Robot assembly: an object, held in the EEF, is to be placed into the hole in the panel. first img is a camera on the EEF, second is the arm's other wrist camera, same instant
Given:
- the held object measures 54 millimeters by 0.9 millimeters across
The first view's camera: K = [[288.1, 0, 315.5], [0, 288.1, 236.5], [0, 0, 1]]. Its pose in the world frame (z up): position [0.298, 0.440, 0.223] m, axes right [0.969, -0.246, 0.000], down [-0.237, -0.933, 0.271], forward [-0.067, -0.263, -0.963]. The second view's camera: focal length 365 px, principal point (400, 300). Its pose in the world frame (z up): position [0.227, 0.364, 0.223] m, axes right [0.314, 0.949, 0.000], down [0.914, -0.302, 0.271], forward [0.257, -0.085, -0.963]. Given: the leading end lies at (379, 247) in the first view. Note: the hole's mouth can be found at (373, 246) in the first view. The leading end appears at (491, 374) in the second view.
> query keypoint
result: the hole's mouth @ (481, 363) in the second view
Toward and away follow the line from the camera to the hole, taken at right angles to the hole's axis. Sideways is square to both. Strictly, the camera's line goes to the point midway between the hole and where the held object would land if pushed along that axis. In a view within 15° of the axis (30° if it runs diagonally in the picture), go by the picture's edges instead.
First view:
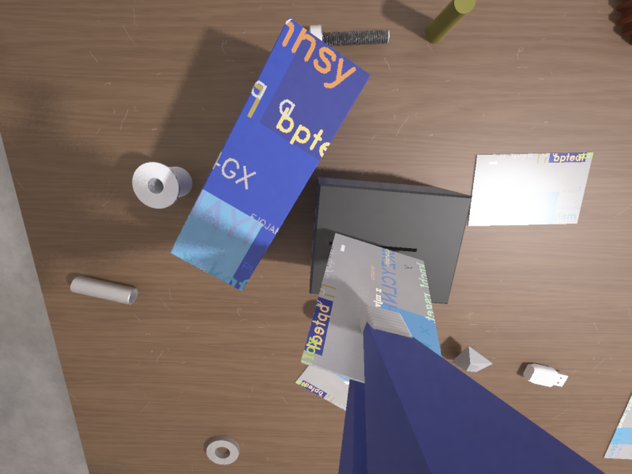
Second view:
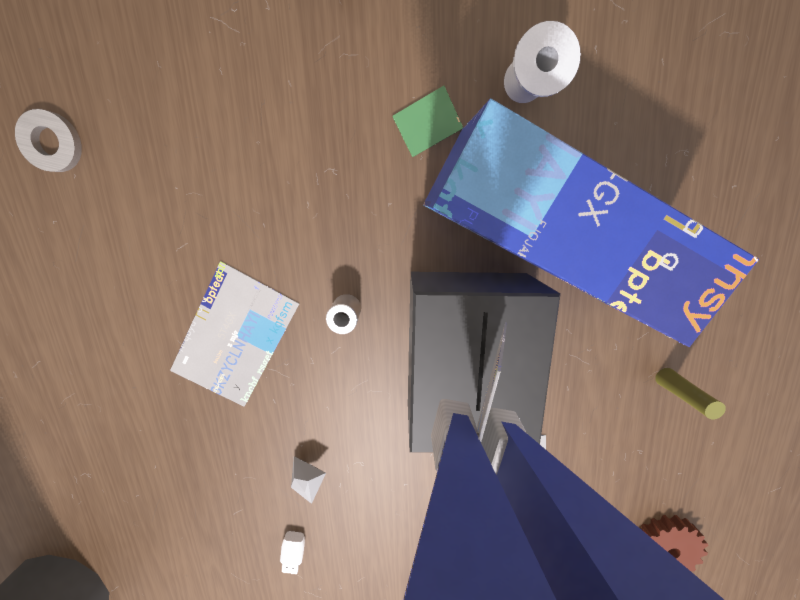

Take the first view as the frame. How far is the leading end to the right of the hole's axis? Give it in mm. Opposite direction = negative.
1
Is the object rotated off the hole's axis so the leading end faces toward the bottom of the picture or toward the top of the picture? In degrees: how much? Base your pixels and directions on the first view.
16.6° up
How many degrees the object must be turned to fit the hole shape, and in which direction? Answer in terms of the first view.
10.6° counterclockwise
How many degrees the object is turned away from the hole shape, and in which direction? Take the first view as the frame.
10.6° clockwise
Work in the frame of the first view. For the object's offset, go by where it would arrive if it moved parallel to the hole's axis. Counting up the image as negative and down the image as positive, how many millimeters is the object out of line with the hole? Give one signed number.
-3 mm
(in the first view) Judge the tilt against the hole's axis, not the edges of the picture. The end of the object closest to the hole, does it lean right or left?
It leans right.
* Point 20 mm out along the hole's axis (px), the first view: (379, 257)
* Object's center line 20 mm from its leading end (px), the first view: (378, 268)
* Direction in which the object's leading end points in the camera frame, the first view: [0.20, -0.53, 0.83]
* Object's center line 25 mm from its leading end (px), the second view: (488, 391)
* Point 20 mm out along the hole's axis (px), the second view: (491, 382)
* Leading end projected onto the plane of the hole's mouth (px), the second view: (487, 365)
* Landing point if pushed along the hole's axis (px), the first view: (375, 242)
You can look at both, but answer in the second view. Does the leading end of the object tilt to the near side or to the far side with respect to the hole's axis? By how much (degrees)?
17.3° to the far side
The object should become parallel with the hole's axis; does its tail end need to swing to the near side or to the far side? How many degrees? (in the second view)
17.3° to the far side
